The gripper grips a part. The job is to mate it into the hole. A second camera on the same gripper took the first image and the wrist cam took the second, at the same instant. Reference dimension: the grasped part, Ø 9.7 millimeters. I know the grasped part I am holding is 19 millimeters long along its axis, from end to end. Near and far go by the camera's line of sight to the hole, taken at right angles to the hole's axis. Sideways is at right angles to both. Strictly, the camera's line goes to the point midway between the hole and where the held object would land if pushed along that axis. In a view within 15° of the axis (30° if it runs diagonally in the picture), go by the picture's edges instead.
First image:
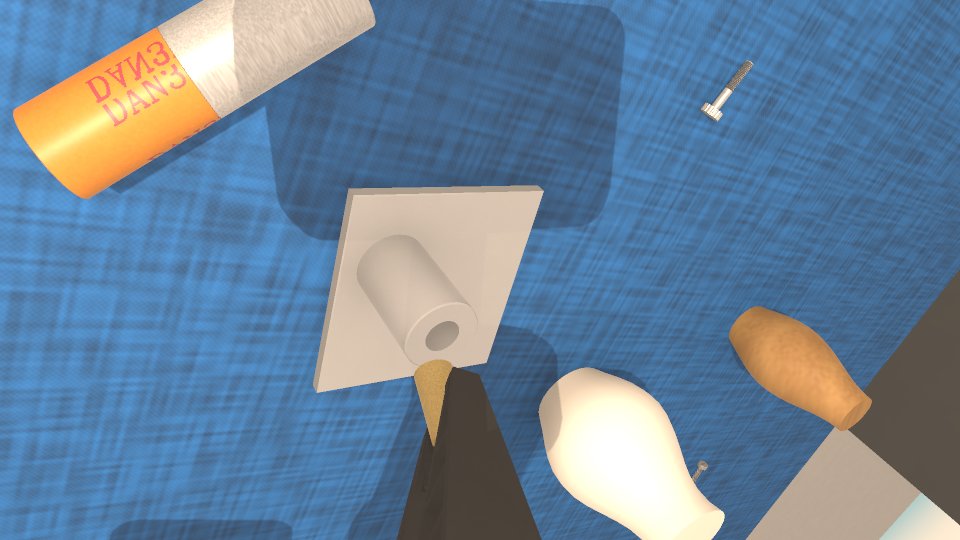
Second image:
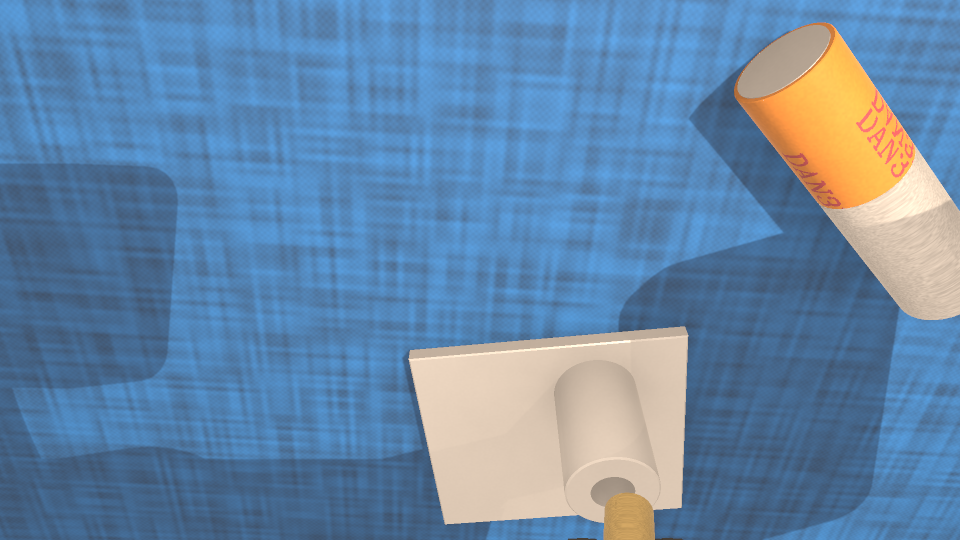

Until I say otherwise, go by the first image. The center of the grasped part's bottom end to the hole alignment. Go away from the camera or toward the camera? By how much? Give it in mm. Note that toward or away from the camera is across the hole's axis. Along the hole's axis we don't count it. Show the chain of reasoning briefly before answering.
The first image: tip at (433, 372), hole at (442, 336)
The second image: tip at (628, 512), hole at (612, 492)
Let g be the gap along the axis, d the offset away from the first image's camera, and s the offset to the right in the first image
s ≈ -7.1 mm
In the first image it looks 5.8 mm out along the axis: 0.77 g + 0.64 d + 0.02 s = 5.8
In the second image it looks 2.5 mm across the axis (right is positive): -0.84 d + 0.54 s = 2.5
Solving: g = 14.0 mm, d = -7.5 mm
So: away, 7.5 mm

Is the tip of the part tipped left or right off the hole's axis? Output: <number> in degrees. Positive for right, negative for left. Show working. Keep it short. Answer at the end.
Tip at (433, 372)
10 mm back along its center line: (443, 405)
If it were straight, that would be at (452, 400)
The difference has a component of 10.5 px left
At about 4.33 px/mm, that's 10.5 / 4.33 = 2.4 mm
Its rear end leans asin(2.4 / 10) = 14° that way, so its tip points right
So: 14

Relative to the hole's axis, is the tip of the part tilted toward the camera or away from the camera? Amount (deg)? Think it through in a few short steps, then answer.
Tip at (433, 372)
10 mm back along its center line: (443, 405)
If it were straight, that would be at (452, 400)
The difference has a component of 0.0 px toward the camera
At about 2.51 px/mm, that's 0.0 / 2.51 = 0.0 mm
Its rear end leans asin(0.0 / 10) = 0° that way
So: 0°
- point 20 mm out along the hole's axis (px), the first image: (479, 386)
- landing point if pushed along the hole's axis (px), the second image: (618, 459)
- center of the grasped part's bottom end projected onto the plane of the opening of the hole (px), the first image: (409, 336)
